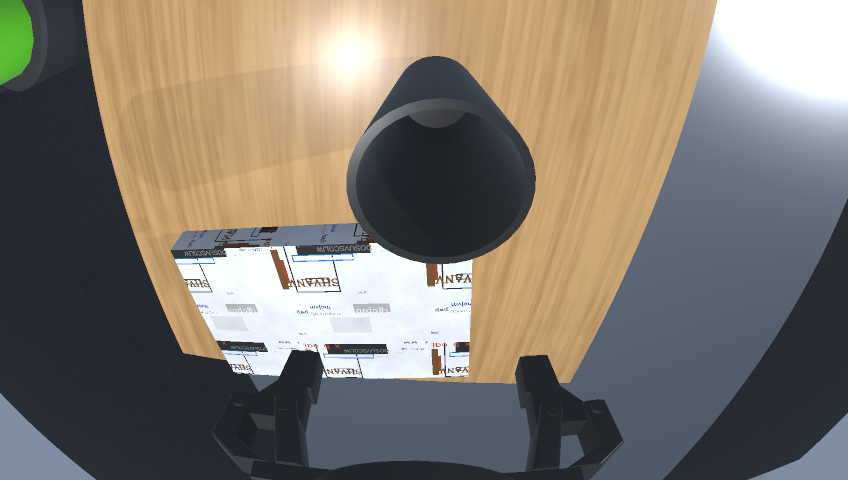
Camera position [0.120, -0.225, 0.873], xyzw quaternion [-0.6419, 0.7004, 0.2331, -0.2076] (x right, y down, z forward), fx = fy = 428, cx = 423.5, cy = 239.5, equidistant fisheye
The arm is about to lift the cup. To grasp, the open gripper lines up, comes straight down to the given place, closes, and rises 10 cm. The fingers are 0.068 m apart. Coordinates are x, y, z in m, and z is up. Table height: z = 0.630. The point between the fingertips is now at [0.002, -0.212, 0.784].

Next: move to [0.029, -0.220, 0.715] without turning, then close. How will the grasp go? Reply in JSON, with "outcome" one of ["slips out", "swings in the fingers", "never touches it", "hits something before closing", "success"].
{"outcome": "success"}

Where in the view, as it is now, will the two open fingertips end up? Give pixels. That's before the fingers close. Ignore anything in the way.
[356, 192] and [514, 195]

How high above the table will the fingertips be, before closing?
0.085 m

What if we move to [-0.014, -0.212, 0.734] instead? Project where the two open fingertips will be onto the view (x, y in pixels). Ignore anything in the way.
[350, 296] and [499, 299]

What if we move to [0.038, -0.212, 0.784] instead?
[291, 285] and [524, 290]
